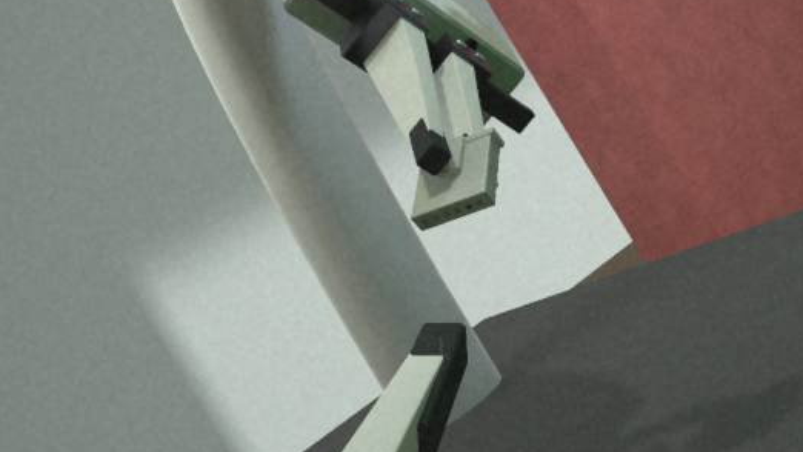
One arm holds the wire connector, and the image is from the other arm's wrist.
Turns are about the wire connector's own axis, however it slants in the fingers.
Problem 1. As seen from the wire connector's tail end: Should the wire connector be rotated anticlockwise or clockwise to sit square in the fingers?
clockwise
